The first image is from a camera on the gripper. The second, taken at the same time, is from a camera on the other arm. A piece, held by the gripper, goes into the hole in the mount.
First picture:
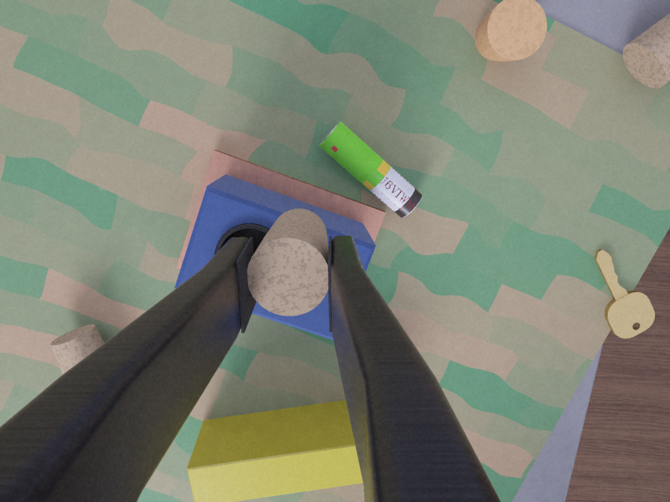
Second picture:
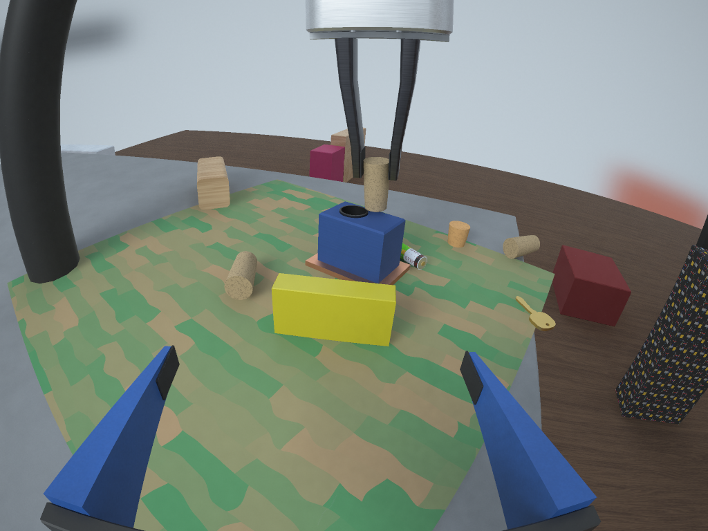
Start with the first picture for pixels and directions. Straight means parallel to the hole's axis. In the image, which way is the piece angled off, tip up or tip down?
Tip up

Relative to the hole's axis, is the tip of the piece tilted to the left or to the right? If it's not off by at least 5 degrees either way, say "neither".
neither

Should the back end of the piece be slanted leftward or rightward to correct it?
It should be slanted rightward.

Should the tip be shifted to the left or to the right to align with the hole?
Left

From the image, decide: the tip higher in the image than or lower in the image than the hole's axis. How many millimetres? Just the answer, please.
9 mm higher

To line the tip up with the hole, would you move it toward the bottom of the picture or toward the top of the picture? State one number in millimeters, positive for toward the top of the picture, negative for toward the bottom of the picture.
-9
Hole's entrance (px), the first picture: (249, 259)
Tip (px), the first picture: (299, 235)
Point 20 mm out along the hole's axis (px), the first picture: (243, 273)
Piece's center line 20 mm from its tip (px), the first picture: (295, 252)
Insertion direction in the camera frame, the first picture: [-0.05, -0.23, 0.97]
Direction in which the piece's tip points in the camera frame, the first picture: [0.01, -0.29, 0.96]
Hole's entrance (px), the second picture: (353, 210)
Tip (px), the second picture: (375, 207)
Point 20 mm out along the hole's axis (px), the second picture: (355, 189)
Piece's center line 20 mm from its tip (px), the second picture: (376, 186)
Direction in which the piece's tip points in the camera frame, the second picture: [0.00, 0.84, 0.55]
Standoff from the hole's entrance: 2 mm
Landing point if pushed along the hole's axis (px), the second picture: (375, 209)
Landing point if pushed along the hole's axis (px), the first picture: (299, 234)
